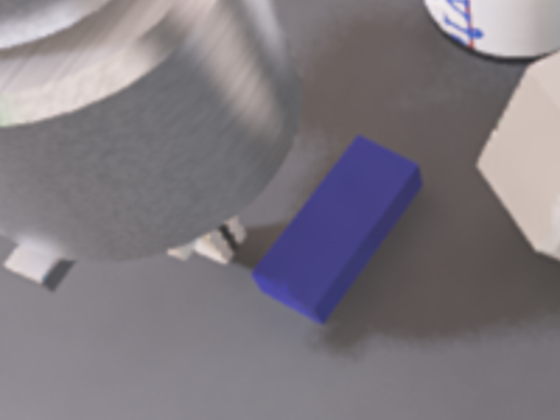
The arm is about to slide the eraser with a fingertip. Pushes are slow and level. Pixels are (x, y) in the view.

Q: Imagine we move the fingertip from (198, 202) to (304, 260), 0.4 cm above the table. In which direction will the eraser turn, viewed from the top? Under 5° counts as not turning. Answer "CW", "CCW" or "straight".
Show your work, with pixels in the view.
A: In the view, it goes mostly right.
The center of mass is at (340, 227).
The push's line passes below the center of mass.
Pushing right, below the center of mass, turns it counterclockwise.
Answer: CCW
